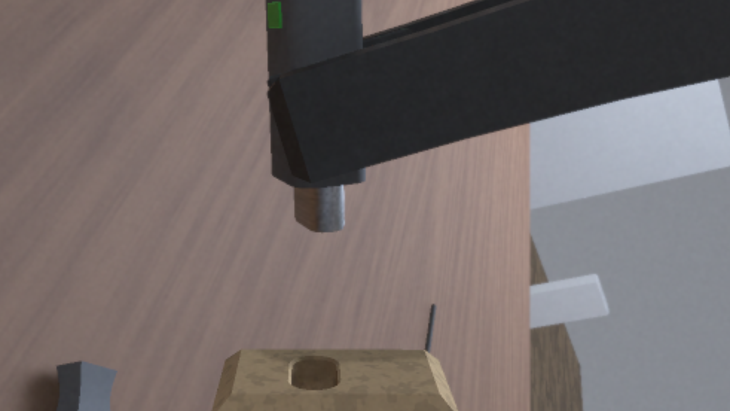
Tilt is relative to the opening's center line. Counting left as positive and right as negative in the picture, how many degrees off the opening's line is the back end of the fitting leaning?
2.6°
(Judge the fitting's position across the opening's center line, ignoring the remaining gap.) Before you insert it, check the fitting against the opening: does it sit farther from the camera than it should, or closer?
Farther
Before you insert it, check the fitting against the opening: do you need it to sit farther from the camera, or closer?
Closer
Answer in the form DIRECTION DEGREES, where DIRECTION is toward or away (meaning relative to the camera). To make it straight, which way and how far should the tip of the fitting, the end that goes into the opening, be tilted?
toward 2.0
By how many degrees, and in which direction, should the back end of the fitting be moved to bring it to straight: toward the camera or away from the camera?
2.0°, away from the camera
